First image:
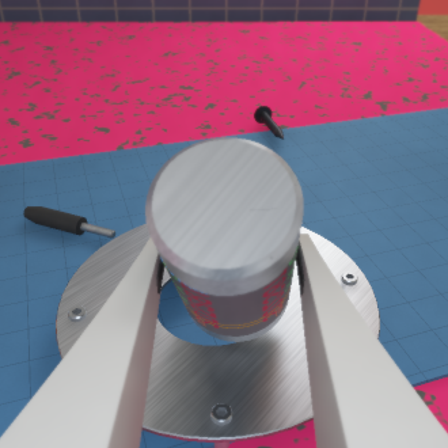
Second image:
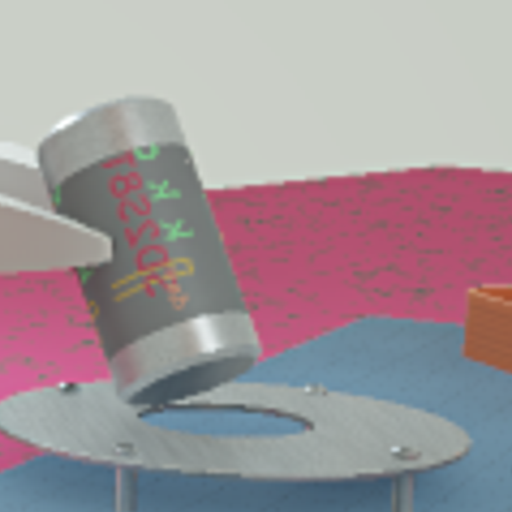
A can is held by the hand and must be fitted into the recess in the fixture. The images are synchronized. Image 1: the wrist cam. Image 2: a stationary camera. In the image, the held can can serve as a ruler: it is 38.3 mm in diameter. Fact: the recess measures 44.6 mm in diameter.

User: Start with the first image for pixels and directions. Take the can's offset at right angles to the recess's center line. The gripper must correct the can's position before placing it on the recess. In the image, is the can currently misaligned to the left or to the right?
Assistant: To the right
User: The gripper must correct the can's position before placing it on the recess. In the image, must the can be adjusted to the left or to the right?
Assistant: To the left
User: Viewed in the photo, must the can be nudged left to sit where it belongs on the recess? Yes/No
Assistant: Yes
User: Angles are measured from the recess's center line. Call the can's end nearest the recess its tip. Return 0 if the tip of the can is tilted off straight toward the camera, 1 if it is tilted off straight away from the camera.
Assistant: 1
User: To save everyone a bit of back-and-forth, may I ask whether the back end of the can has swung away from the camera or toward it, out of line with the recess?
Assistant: Toward
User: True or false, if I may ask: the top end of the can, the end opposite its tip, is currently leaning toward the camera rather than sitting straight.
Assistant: True
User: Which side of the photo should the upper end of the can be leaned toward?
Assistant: The right.
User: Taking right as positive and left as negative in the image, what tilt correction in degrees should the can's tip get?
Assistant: -4°
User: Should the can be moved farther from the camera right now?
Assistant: Yes
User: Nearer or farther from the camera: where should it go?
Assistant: farther
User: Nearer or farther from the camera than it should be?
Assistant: nearer
